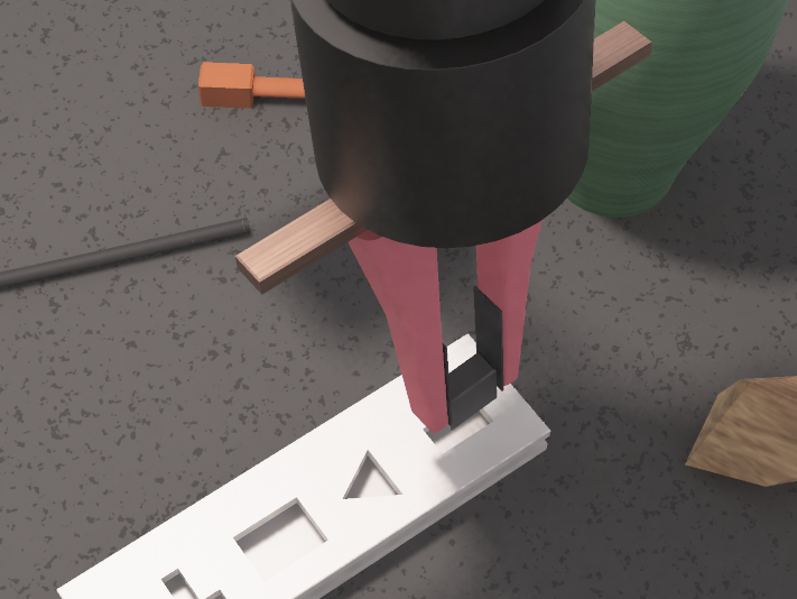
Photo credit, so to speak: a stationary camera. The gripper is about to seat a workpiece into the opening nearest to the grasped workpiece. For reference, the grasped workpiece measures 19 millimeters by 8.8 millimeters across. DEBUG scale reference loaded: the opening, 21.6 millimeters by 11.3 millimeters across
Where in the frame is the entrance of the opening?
[458, 424]
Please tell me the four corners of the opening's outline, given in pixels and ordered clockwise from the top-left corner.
[422, 429], [473, 396], [493, 420], [442, 453]
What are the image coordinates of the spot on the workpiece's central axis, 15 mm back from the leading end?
[464, 386]
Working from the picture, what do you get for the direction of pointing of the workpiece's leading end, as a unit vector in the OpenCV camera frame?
[0.10, 0.43, 0.90]
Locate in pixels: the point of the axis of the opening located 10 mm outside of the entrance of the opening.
[459, 411]
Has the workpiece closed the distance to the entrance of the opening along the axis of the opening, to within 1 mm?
No
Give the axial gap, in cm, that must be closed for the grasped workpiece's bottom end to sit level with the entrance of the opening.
1.63 cm
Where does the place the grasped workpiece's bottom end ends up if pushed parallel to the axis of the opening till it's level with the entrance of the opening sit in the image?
[462, 428]
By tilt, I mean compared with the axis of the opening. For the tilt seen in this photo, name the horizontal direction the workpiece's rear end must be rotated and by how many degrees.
Right, 4°
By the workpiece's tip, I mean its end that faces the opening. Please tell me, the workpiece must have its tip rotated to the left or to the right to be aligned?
To the left.
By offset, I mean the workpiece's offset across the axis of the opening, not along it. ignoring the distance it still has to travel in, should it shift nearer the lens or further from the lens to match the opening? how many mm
further from the lens, 0.9 mm
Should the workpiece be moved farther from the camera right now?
Yes
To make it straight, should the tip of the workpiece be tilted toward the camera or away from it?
The tip should be tilted 4° toward the camera.
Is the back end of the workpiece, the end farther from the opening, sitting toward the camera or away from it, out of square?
Toward the camera
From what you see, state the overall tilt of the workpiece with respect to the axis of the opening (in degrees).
6 deg
